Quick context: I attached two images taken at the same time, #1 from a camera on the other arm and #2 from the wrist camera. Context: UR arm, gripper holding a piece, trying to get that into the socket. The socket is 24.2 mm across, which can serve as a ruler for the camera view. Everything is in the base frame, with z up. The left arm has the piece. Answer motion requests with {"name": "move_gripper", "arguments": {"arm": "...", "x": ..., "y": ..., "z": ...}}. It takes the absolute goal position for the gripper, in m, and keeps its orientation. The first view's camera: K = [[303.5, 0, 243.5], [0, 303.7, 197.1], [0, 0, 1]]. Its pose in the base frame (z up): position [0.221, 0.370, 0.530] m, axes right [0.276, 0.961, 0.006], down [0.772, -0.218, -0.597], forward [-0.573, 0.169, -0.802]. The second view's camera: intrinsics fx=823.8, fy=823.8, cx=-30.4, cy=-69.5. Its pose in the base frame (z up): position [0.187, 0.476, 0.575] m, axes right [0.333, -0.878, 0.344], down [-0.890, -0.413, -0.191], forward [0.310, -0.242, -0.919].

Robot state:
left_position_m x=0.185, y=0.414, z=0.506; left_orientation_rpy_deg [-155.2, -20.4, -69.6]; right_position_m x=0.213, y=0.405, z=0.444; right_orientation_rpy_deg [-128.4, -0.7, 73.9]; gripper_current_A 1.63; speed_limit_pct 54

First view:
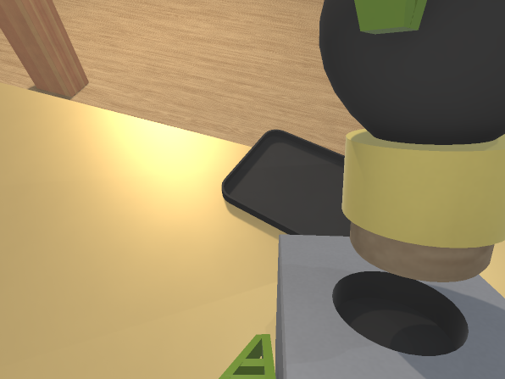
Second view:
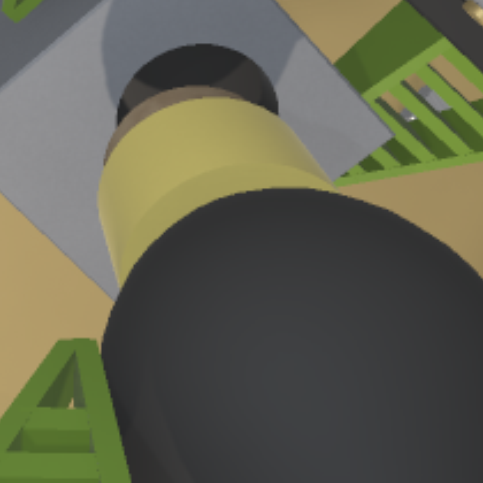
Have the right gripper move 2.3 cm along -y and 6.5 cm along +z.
{"name": "move_gripper", "arguments": {"arm": "right", "x": 0.213, "y": 0.382, "z": 0.509}}
